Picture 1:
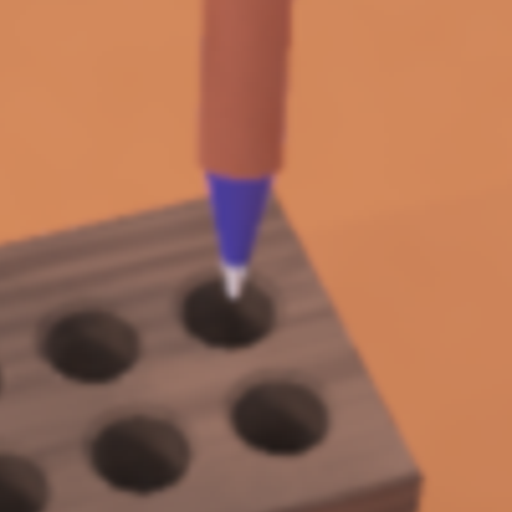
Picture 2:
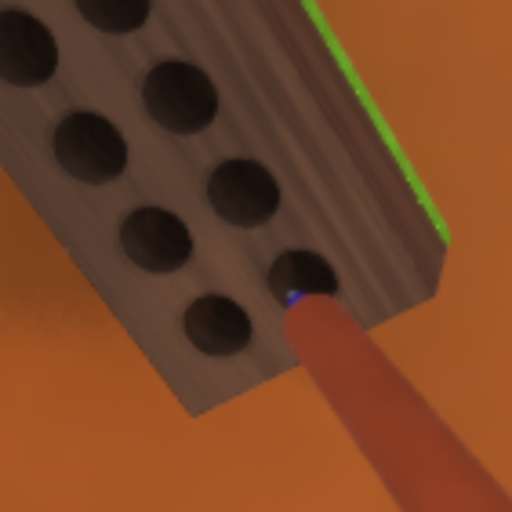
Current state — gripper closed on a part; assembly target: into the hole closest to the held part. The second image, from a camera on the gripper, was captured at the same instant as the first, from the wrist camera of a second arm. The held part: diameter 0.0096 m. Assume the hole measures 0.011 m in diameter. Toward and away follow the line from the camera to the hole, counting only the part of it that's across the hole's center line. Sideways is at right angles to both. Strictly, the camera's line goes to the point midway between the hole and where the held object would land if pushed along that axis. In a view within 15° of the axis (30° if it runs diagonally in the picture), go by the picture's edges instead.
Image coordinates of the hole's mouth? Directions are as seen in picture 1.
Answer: [229, 307]
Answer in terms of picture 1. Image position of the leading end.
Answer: [234, 295]
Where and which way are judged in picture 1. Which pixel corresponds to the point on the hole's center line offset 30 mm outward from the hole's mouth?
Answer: [241, 114]
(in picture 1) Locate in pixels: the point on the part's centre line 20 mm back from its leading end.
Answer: [241, 126]
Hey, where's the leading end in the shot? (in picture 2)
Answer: [292, 294]
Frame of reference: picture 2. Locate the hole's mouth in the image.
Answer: [301, 284]
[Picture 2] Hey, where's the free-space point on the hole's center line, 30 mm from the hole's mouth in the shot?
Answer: [259, 360]
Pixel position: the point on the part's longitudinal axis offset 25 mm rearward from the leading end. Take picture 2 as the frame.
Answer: [330, 344]
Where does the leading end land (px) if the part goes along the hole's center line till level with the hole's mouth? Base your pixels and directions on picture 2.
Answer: [295, 287]
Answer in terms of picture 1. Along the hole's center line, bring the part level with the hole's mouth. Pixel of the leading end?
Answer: [233, 313]
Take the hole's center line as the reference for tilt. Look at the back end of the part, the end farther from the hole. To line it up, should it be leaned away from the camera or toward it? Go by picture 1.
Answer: Toward it
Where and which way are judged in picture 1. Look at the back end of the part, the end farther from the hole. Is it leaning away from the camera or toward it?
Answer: Away
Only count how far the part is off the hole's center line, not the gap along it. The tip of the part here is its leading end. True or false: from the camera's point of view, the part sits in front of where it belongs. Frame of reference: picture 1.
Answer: True
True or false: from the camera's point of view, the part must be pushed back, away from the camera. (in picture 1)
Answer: True
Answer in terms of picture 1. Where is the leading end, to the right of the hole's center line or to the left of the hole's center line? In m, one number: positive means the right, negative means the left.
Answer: 0.000
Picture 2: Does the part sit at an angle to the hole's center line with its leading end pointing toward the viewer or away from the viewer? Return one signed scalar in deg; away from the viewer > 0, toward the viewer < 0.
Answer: +15
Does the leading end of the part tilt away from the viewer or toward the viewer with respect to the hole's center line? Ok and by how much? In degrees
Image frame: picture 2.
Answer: 15 deg away
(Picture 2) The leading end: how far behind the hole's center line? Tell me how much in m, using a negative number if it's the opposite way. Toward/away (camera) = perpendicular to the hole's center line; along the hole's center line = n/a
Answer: +0.001
